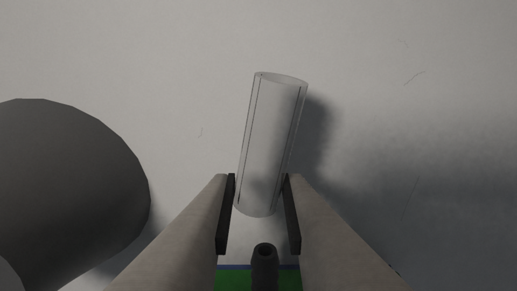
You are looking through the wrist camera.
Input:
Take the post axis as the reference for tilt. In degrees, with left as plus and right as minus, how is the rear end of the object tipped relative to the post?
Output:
-10°
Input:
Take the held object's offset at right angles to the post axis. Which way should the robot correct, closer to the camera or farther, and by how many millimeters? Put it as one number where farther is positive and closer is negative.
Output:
+1.3 mm
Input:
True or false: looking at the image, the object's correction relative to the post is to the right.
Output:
True
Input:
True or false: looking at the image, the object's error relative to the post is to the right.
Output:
False
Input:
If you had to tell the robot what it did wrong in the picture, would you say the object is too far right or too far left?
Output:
I'd say it's too far left.
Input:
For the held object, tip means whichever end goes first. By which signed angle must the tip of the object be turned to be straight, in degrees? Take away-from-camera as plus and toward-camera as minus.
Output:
-2°
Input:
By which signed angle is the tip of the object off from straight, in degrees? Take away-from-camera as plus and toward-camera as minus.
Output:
+2°
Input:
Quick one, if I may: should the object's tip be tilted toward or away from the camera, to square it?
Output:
Toward
